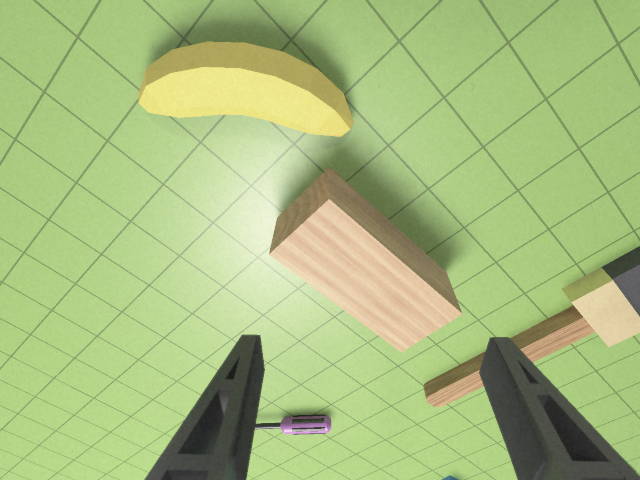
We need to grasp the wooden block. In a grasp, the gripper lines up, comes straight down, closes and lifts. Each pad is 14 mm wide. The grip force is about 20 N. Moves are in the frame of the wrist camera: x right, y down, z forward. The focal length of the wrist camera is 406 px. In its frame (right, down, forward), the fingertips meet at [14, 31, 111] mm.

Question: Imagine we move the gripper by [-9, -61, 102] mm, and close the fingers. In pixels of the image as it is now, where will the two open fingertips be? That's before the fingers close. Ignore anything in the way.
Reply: [273, 181] and [388, 182]

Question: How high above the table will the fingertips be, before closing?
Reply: 13 mm

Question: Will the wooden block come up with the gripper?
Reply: No.
